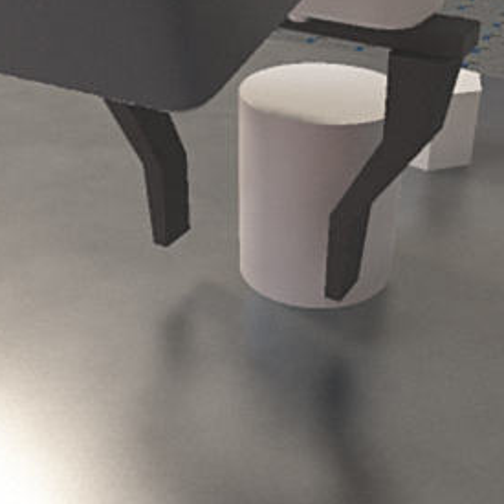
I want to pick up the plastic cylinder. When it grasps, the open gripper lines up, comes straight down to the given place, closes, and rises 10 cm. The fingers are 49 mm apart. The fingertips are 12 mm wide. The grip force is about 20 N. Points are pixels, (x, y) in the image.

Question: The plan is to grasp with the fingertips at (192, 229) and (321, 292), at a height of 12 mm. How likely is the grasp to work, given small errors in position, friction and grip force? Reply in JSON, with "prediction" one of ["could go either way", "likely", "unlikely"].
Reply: {"prediction": "unlikely"}
